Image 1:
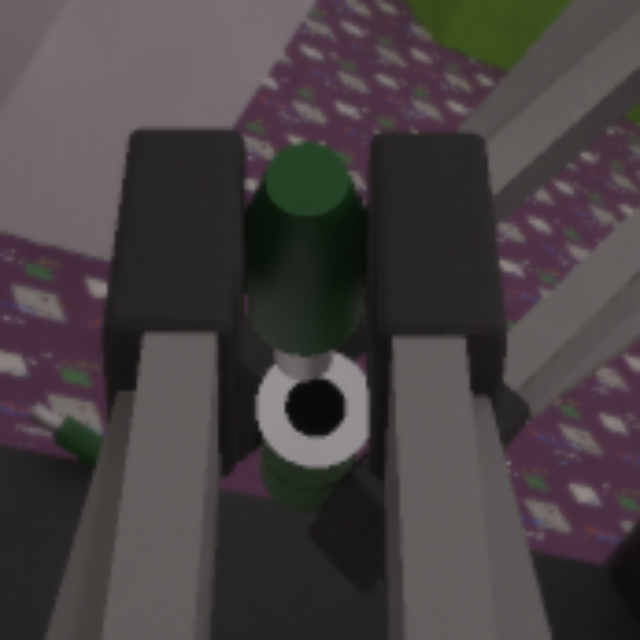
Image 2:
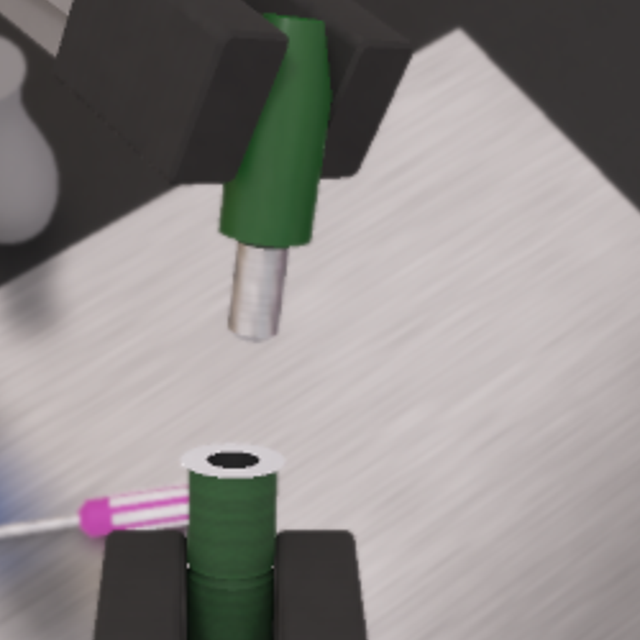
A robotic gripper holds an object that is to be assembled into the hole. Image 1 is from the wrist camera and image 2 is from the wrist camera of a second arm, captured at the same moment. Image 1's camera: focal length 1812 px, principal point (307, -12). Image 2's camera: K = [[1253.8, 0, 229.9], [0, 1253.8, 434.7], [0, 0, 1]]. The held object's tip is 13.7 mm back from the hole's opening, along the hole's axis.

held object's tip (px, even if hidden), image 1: (303, 355)
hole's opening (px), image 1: (315, 407)
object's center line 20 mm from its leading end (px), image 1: (305, 254)
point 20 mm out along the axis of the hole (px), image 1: (326, 342)
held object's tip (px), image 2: (251, 337)
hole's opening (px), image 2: (233, 460)
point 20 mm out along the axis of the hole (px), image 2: (236, 279)
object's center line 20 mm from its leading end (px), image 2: (275, 147)
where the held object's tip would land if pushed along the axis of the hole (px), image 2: (249, 458)
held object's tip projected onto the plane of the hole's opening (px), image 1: (298, 398)
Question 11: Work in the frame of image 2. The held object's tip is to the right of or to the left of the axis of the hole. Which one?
right
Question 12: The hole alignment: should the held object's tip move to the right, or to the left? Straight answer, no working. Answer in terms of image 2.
left
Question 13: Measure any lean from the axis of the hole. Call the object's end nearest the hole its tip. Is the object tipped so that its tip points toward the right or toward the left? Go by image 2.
Its tip points toward the left.
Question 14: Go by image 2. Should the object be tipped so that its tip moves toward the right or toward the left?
Its tip should move toward the right.
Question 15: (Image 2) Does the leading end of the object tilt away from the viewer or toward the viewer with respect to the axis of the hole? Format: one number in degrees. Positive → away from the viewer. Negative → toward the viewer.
3
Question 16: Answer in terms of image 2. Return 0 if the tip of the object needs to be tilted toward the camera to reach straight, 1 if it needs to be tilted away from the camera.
0
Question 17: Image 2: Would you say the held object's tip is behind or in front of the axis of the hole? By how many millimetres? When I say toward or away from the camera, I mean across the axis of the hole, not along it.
0.7 mm behind
